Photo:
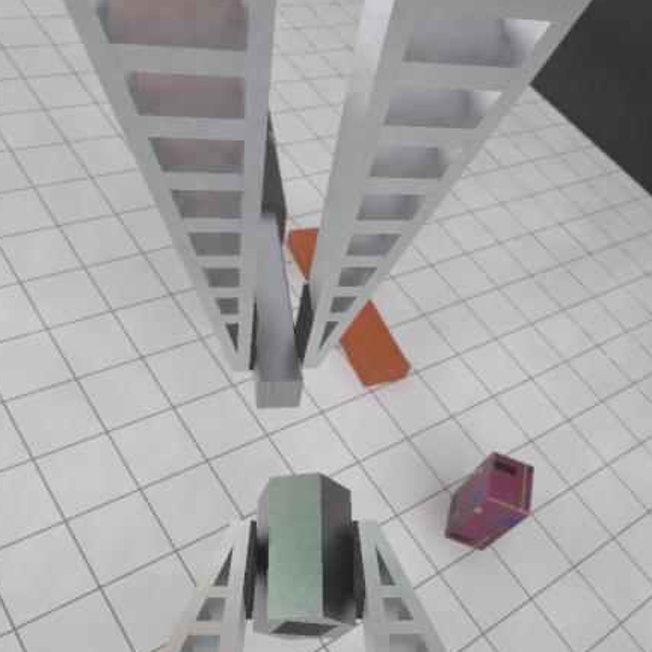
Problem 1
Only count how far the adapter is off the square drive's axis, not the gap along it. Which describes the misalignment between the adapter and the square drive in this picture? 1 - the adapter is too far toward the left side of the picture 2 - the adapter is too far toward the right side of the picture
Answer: 2
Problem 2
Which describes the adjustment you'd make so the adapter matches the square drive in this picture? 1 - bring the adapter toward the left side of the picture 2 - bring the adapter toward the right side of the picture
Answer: 1
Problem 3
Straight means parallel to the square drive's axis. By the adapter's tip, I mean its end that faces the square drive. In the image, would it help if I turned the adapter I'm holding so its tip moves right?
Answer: No
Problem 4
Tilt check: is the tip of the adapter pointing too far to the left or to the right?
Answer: right
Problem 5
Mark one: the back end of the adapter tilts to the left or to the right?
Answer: left
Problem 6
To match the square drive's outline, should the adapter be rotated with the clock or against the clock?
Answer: against
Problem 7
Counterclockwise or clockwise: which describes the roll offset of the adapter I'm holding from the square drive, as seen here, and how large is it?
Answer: Clockwise, 12°.
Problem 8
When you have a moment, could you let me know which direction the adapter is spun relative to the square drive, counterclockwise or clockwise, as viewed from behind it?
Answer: Clockwise
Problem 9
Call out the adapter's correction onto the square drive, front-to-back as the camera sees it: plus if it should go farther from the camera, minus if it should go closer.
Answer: -5.3 mm
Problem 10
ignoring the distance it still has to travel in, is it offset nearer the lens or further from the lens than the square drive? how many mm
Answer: further from the lens, 5.3 mm
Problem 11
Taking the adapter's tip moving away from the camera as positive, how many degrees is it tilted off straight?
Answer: 3°
